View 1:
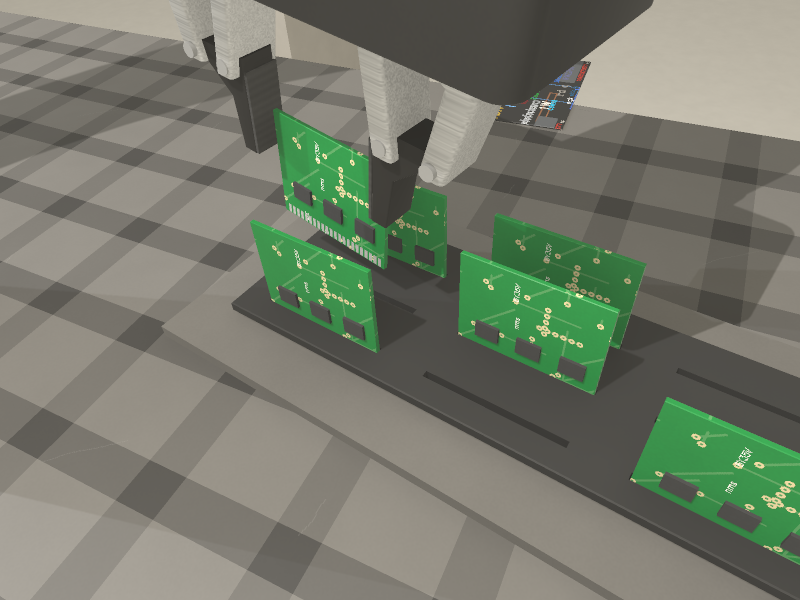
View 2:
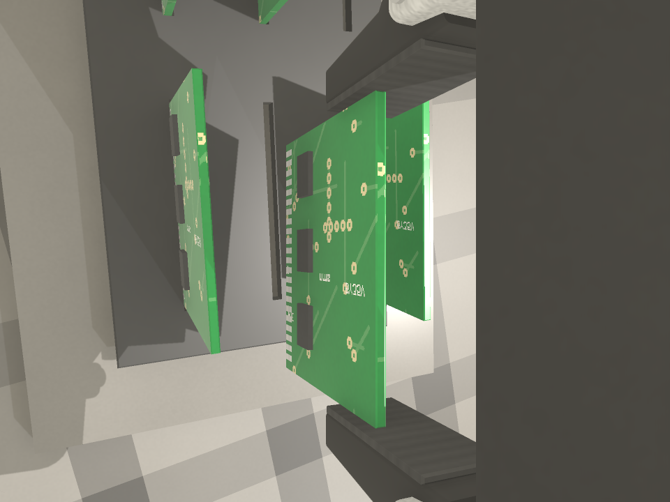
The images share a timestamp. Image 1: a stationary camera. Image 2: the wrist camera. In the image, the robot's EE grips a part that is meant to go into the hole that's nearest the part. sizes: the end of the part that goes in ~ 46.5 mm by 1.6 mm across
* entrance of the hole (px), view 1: (360, 286)
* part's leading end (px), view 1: (334, 237)
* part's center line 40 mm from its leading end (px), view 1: (328, 138)
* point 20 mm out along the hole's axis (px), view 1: (354, 243)
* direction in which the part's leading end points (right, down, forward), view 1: [-0.04, 0.66, 0.75]
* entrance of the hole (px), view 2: (272, 203)
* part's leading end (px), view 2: (289, 256)
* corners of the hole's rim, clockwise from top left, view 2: (262, 102), (272, 102), (282, 299), (272, 300)
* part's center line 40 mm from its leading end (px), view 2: (379, 259)
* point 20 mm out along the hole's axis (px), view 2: (299, 206)
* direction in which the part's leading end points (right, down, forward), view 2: [-0.39, 0.00, 0.92]
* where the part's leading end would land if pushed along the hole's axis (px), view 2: (267, 247)
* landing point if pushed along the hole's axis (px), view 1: (340, 273)
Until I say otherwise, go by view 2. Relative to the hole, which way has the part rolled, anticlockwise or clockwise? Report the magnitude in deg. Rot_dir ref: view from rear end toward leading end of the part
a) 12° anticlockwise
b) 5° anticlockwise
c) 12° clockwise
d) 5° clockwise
d
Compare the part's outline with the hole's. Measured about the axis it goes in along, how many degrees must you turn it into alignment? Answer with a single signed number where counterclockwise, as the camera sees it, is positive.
+5 degrees
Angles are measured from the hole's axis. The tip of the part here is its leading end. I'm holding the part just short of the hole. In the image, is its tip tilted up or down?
Down
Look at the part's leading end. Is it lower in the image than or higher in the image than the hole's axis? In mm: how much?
lower, 10.5 mm
